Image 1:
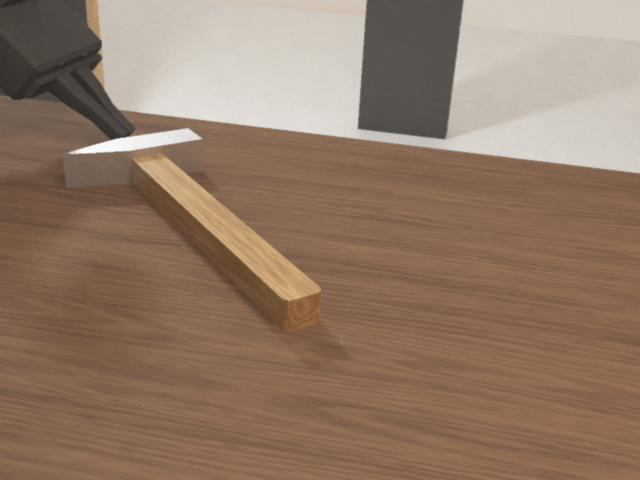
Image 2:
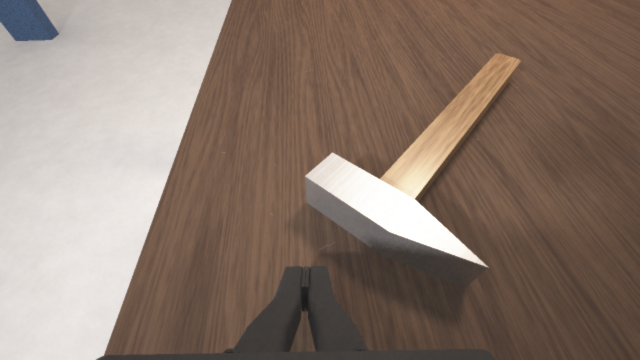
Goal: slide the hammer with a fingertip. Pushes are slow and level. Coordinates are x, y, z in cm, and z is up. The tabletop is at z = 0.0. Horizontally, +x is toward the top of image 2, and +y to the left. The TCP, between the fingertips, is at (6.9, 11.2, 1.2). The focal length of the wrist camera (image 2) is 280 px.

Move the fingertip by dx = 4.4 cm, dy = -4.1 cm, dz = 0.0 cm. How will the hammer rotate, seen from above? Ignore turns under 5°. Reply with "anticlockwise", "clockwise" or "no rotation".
no rotation

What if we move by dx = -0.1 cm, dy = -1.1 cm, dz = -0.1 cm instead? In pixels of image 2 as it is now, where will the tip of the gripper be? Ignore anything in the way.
(328, 279)
